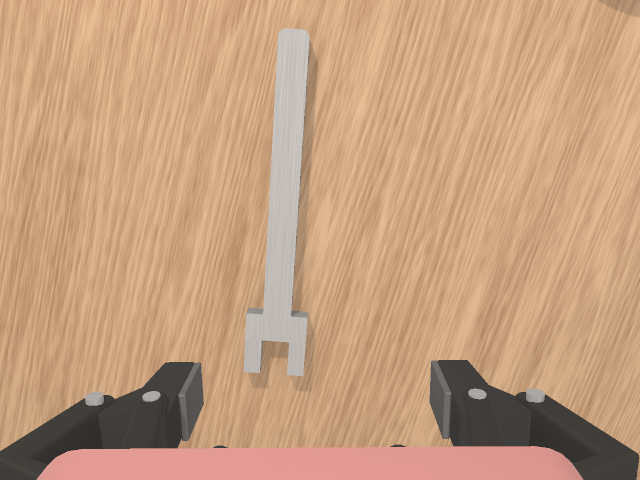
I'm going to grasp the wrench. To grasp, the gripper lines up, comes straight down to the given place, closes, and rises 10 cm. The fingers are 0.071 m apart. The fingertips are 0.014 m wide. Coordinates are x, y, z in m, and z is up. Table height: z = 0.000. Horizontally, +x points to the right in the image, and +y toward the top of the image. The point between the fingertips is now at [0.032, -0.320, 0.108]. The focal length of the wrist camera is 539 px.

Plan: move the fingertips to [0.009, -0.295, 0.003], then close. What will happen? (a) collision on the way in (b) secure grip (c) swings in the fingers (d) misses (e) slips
b
